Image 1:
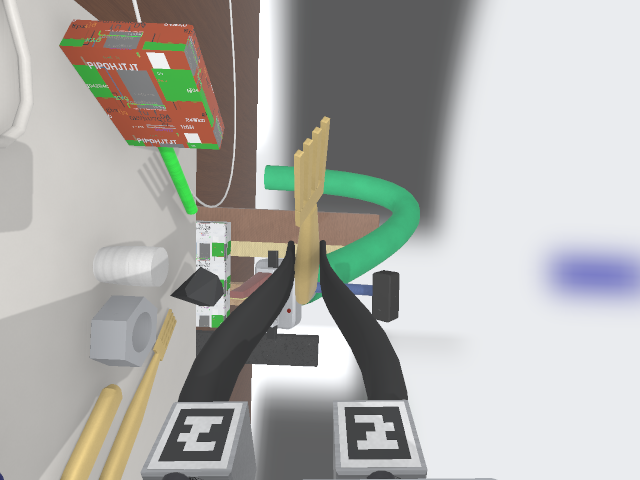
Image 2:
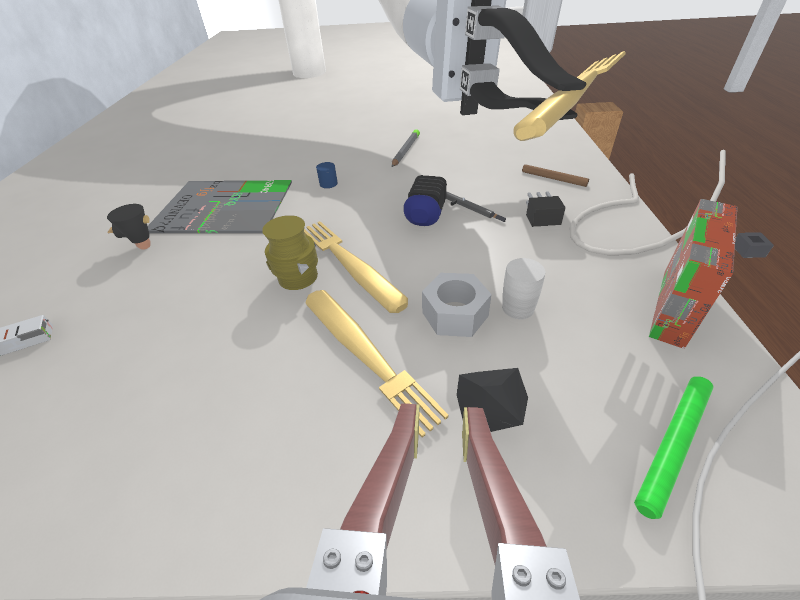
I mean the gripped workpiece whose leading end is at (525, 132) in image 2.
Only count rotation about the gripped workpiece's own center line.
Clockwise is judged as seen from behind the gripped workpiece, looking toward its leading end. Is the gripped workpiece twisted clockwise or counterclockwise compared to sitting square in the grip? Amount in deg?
Clockwise, 29 deg
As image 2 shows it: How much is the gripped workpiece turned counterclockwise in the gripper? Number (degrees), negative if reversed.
29
